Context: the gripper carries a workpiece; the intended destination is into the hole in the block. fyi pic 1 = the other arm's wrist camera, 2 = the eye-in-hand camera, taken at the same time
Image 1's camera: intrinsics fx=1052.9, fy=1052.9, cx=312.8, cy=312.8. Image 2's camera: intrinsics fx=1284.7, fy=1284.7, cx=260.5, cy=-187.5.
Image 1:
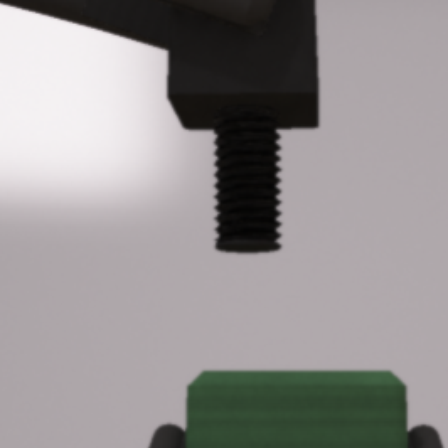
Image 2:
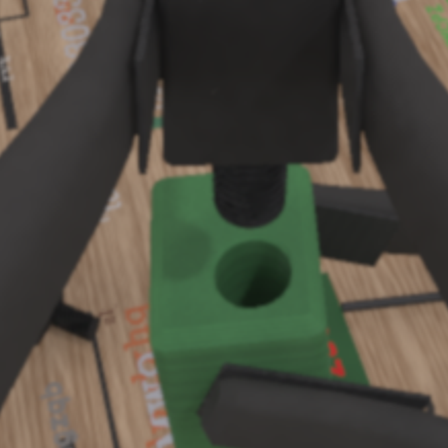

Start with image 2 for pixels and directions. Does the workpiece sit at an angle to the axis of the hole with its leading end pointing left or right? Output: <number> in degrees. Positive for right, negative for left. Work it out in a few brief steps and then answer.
Leading end at (249, 199)
30 mm back along its center line: (249, 40)
If it were straight, that would be at (227, 39)
The difference has a component of 21.5 px right
At about 8.35 px/mm, that's 21.5 / 8.35 = 2.6 mm
Its back end leans asin(2.6 / 30) = 5° that way, so its leading end points left
Final answer: -5

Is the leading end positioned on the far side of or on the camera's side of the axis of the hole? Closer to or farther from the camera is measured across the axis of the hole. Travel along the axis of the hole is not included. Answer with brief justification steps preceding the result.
Image 2: leading end at (249, 199), hole at (252, 271)
Image 1: leading end at (248, 249), hole at (260, 375)
Let g be the gap along the axis, d the offset away from image 2's camera, and s the offset to the right in image 2
s ≈ 1.0 mm
In image 2 it looks 8.9 mm out along the axis: 0.58 g + 0.82 d = 8.9
In image 1 it looks 18.2 mm out along the axis: 1.0 g + 0.09 s = 18.2
Solving: g = 18.1 mm, d = -2.0 mm
Final answer: camera's side

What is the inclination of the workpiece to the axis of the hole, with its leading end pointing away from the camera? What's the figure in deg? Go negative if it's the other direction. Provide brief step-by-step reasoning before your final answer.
If it were straight, the workpiece would be seen about 38° from end-on
It's seen about 38° from end-on
Its back end leans 38 - 38 = 0°
Final answer: 0
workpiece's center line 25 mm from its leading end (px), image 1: (246, 78)
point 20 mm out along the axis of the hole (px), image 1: (261, 238)
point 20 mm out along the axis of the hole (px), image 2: (239, 180)
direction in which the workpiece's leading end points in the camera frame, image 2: [0.00, 0.81, 0.58]
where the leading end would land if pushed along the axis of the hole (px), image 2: (261, 281)
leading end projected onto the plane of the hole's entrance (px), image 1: (247, 375)
